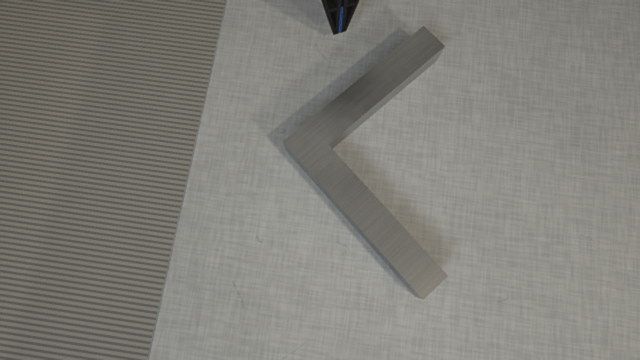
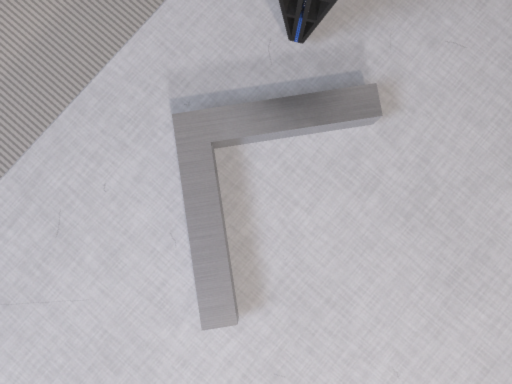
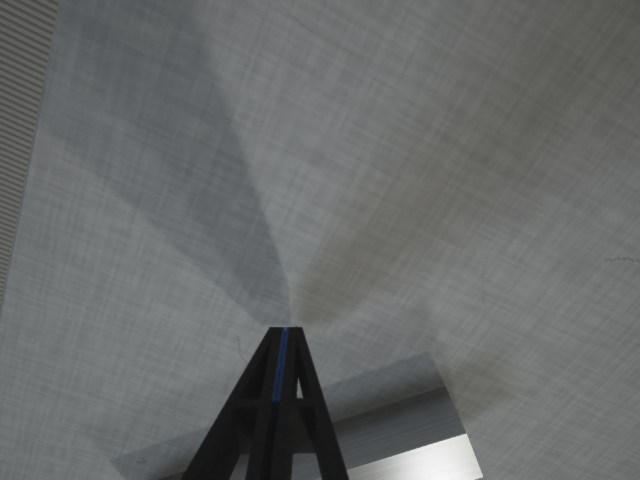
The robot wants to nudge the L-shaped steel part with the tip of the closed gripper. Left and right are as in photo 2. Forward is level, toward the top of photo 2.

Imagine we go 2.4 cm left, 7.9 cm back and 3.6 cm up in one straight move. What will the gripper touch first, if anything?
Nothing
